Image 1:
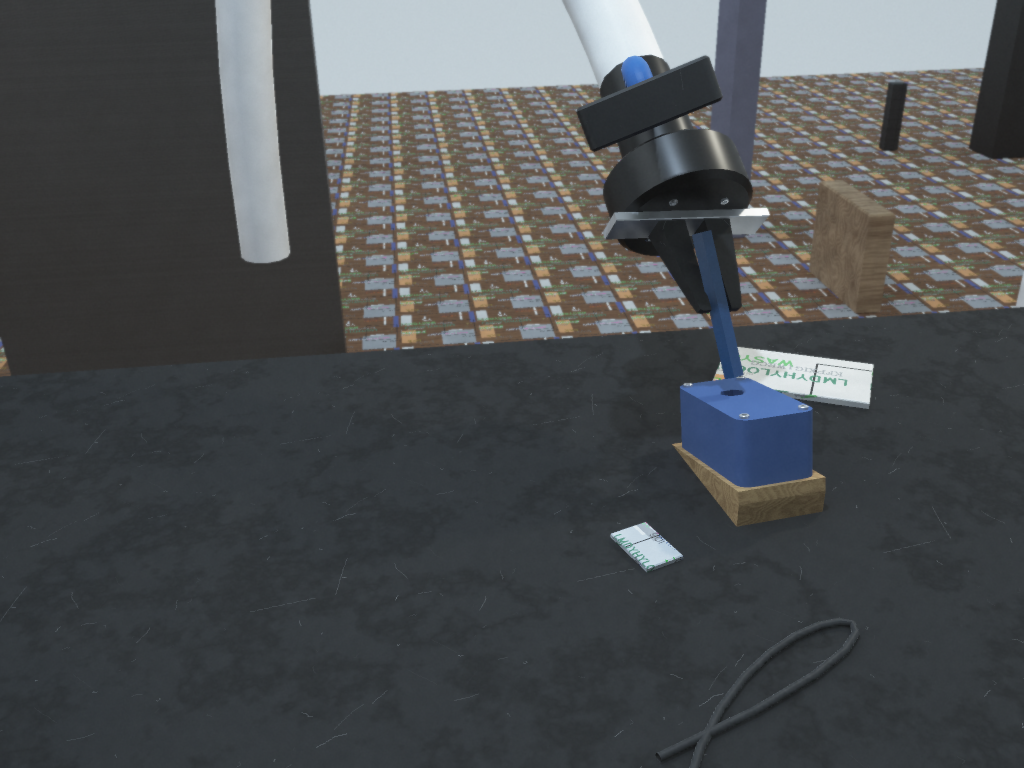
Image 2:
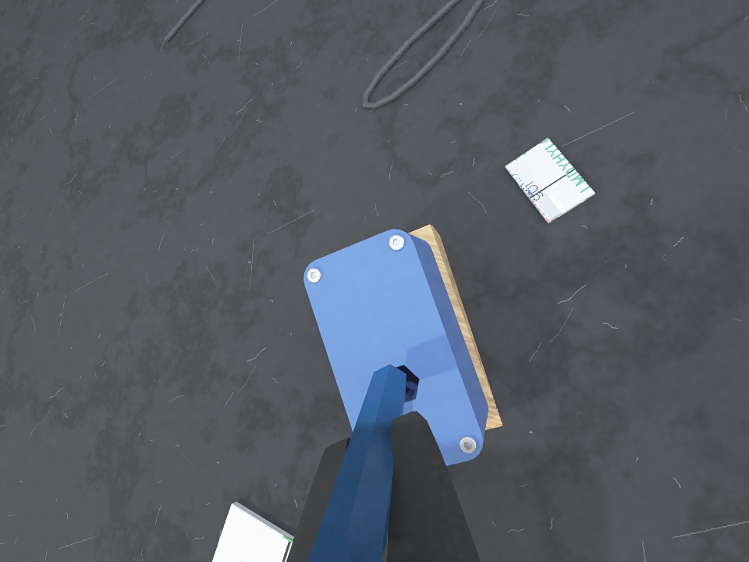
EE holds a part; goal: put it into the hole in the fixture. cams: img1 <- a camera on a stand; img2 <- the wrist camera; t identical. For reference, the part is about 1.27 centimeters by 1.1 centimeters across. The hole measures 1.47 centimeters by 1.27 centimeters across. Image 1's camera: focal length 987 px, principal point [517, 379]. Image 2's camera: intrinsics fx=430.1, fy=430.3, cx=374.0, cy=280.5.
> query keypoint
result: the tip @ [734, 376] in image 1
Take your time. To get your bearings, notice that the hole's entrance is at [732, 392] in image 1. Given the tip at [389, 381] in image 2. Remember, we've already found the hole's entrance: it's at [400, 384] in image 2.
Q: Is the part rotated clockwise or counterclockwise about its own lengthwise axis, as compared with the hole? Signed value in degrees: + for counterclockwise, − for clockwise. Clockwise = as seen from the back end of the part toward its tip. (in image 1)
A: 7.1

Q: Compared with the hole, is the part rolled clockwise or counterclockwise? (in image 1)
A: counterclockwise

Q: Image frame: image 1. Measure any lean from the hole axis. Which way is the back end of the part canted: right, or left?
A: It's canted left.

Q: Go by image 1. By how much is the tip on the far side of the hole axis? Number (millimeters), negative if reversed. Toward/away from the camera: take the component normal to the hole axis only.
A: -3.3

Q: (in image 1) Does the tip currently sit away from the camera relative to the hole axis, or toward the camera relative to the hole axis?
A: toward

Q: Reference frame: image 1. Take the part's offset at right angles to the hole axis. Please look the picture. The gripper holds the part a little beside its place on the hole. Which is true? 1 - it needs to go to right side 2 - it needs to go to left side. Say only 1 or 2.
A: 2

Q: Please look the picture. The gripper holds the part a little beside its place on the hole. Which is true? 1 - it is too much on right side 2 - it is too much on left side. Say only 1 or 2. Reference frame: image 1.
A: 1

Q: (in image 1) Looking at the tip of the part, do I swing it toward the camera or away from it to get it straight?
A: Away

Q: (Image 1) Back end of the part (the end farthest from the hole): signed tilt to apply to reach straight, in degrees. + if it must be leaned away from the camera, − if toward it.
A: -7.1°

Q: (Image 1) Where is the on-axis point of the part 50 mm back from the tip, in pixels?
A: [714, 291]

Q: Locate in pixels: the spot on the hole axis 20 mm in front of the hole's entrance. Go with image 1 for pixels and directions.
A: [731, 359]

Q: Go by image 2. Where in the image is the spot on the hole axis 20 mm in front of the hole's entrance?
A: [384, 400]

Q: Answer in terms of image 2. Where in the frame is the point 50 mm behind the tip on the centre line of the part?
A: [370, 466]

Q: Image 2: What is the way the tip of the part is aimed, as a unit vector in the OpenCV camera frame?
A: [0.12, -0.15, 0.98]

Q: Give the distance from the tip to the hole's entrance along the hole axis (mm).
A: 10.6 mm

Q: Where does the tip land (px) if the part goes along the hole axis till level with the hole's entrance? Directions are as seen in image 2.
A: [397, 375]

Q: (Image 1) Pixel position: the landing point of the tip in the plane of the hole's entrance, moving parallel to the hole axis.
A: [734, 394]

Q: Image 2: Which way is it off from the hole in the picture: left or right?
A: Left
